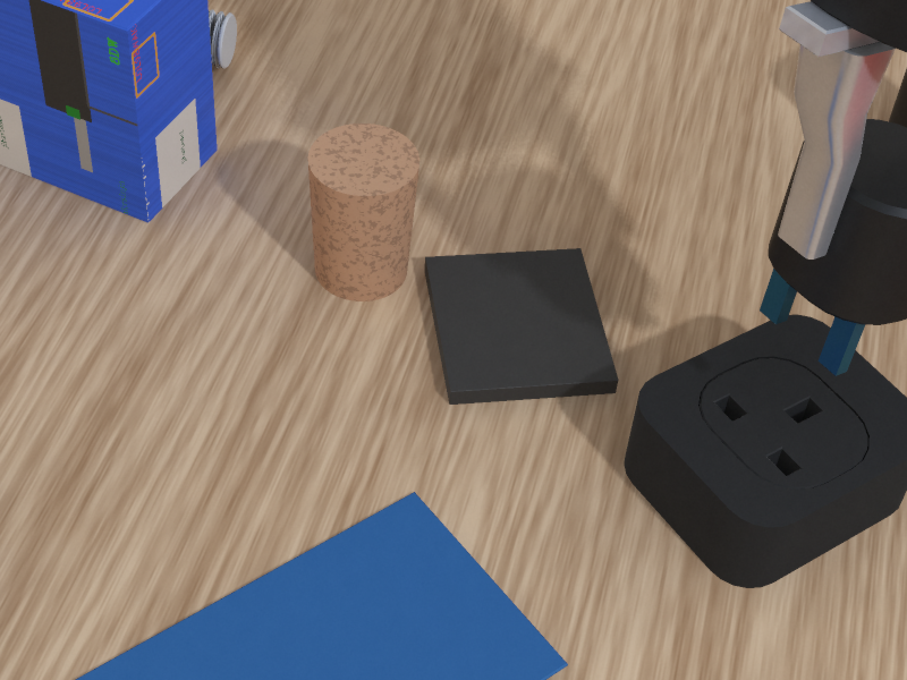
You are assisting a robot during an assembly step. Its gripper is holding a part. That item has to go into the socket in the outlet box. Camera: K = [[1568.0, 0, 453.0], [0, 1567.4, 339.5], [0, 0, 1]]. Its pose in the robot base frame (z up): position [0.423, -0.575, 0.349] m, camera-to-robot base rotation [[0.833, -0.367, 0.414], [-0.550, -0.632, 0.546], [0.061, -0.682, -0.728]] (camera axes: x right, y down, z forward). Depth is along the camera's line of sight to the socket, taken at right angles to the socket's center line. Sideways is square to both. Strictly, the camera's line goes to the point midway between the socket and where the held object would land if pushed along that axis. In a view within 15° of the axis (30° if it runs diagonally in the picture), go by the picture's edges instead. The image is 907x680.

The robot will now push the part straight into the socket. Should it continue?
Not yet. Tilt the part's back end 9 degrees towards the camera, pivoting on its bottom. Move the part 4 mm left and 2 mm towards the camera. Then push it straight in.
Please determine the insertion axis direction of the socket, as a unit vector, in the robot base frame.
[0.00, 0.00, -1.00]
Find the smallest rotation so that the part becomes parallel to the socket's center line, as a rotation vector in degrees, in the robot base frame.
[4, -8, 0]
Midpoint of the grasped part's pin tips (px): (827,332)
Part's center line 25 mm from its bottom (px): (857,254)
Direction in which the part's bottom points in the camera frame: [-0.14, 0.77, 0.63]
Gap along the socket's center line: 35 mm
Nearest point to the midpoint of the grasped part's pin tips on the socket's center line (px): (812,333)
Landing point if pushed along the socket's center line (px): (798,419)
